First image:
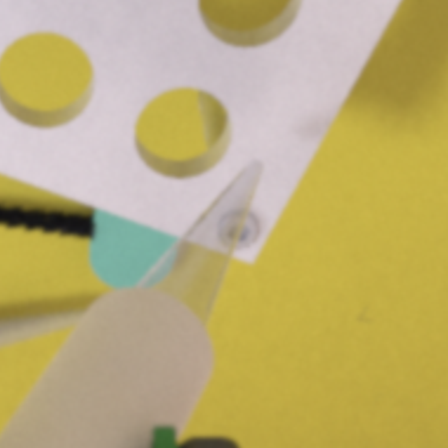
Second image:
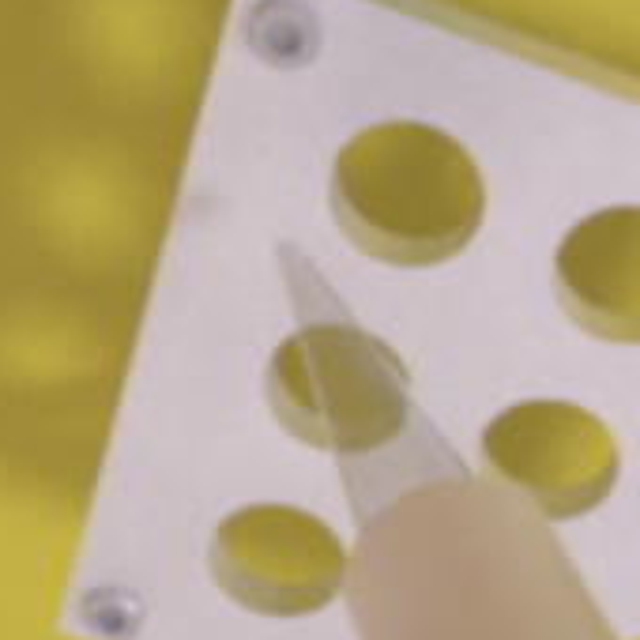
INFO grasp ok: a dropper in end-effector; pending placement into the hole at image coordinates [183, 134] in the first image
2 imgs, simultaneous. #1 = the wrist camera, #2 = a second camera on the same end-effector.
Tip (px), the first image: (255, 166)
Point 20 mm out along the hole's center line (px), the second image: (386, 288)
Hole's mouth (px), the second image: (406, 195)
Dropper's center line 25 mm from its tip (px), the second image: (352, 378)
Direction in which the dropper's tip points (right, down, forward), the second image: [-0.35, -0.60, 0.72]
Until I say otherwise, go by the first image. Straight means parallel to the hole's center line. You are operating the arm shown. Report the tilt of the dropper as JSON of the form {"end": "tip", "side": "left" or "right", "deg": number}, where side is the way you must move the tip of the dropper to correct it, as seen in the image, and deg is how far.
{"end": "tip", "side": "left", "deg": 19.4}
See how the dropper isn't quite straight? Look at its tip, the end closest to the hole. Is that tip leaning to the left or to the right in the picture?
Right
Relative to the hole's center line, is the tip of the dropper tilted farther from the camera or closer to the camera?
Farther
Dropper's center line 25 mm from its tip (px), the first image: (212, 238)
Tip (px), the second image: (286, 250)
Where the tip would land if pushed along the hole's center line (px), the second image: (303, 197)
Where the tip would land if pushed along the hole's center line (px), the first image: (247, 133)
